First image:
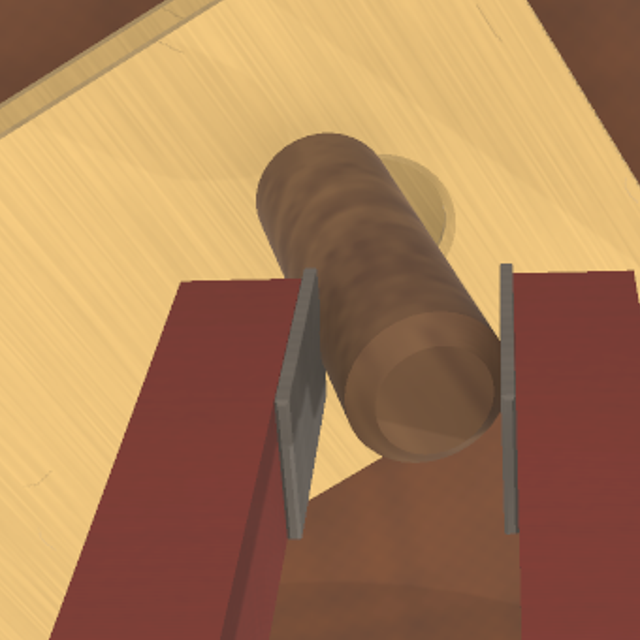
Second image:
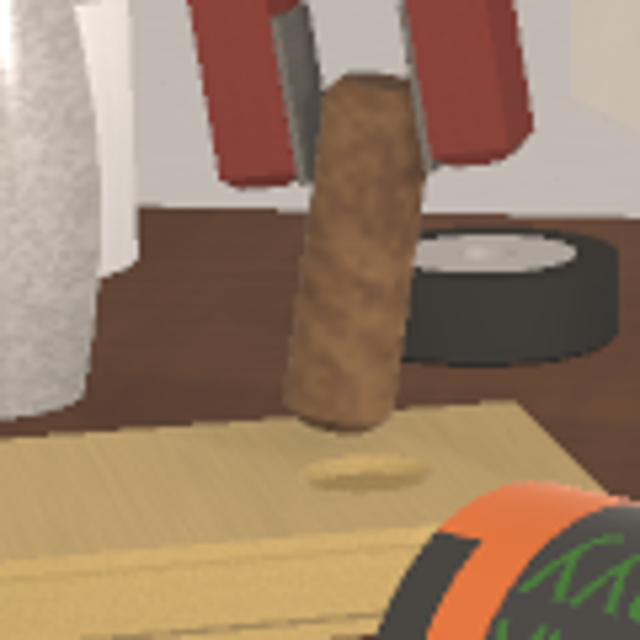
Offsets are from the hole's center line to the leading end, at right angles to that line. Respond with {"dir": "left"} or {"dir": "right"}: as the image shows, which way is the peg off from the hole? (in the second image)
{"dir": "left"}

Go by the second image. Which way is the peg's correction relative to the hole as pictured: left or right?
Right

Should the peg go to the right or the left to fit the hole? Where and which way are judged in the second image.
It should go to the right.

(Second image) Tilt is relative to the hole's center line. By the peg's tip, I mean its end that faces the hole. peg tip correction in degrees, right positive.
8.7

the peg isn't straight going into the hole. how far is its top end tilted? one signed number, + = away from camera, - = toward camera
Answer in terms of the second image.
-2.4°

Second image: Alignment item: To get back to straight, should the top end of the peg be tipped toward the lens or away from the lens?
The top end should be tipped 2.4° away from the lens.

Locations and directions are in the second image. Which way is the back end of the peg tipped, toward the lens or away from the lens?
Toward the lens

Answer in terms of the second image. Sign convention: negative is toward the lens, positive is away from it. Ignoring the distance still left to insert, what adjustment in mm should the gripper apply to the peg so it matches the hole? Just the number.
-6.9
